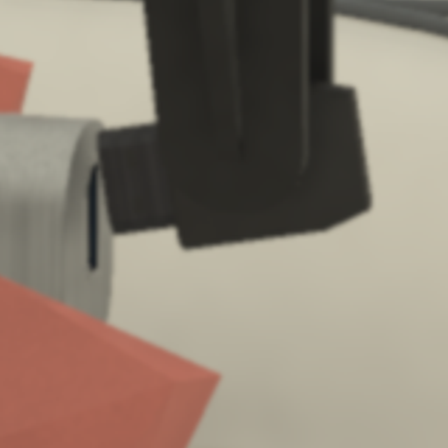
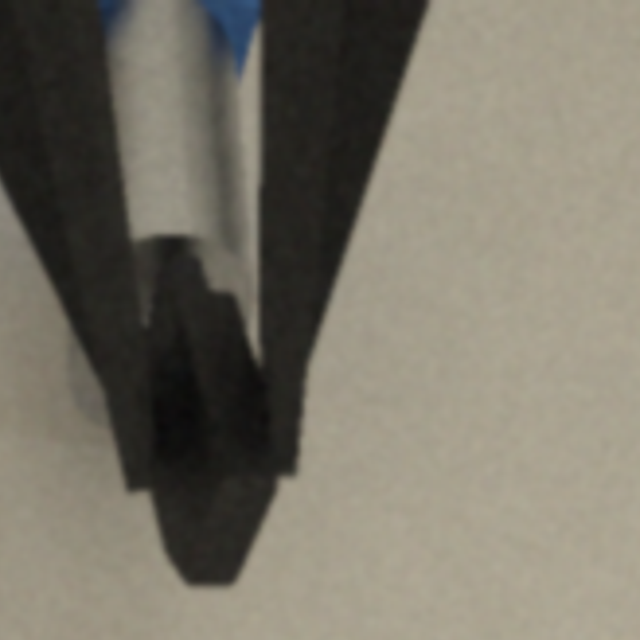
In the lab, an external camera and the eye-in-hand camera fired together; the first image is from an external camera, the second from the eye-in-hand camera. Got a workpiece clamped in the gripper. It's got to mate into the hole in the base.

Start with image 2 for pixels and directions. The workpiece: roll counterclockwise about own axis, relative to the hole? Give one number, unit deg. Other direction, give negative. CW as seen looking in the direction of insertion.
-2

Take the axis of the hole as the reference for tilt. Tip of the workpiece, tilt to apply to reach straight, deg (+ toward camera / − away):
8°

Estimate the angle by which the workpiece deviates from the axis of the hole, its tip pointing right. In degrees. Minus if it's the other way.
-9

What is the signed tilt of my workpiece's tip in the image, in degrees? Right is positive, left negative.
-9°

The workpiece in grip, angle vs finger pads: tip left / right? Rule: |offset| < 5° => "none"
left

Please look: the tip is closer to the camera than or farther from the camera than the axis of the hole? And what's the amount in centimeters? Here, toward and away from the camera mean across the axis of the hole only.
0.6 cm closer

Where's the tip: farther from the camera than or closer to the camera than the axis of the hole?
closer

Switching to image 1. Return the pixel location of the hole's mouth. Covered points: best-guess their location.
(92, 218)

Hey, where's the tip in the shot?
(105, 183)

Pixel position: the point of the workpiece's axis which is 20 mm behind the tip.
(255, 163)

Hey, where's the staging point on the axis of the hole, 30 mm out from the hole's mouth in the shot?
(313, 233)

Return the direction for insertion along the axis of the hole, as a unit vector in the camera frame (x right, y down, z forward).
[-0.99, -0.05, 0.13]

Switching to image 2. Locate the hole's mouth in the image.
(170, 330)

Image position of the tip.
(166, 310)

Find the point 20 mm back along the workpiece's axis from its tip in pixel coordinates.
(201, 437)

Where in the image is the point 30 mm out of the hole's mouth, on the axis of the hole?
(183, 545)

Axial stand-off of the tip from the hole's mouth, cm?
0.2 cm

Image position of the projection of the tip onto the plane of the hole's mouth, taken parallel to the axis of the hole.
(165, 293)

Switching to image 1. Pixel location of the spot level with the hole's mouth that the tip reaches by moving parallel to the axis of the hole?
(88, 182)
